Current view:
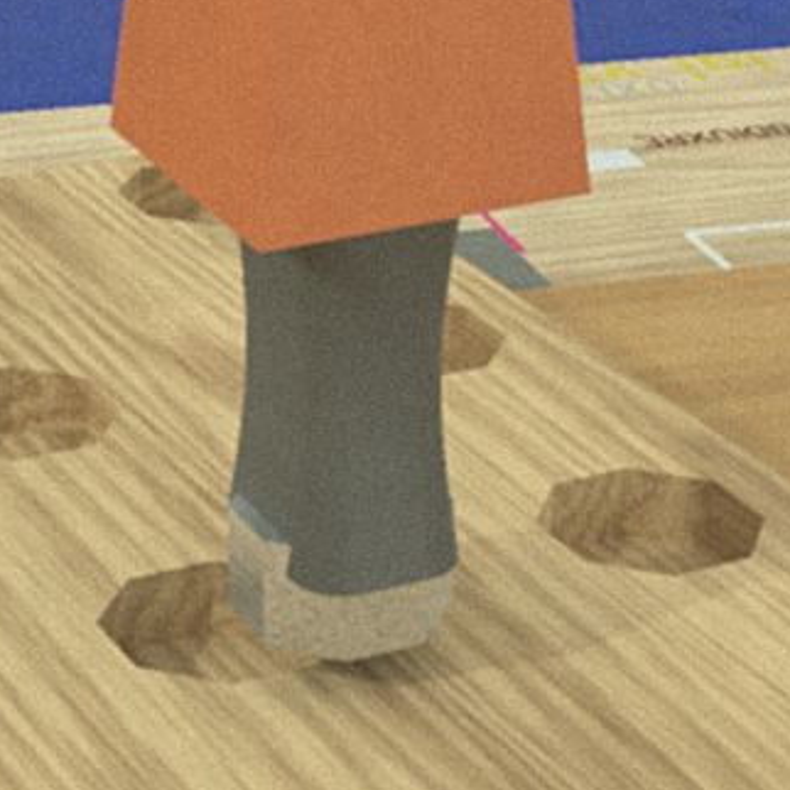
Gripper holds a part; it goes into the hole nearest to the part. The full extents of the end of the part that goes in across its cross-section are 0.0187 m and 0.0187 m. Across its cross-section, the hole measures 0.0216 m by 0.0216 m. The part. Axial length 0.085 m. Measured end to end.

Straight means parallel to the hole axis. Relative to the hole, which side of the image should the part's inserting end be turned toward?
Left
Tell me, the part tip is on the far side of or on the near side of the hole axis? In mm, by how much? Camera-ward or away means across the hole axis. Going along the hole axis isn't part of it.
4.3 mm to the near side
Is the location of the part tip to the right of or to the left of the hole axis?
right
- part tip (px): (340, 608)
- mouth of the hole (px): (221, 620)
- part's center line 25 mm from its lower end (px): (342, 356)
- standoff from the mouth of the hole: 4.1 mm
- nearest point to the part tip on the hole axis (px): (222, 581)
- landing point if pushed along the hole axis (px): (339, 647)
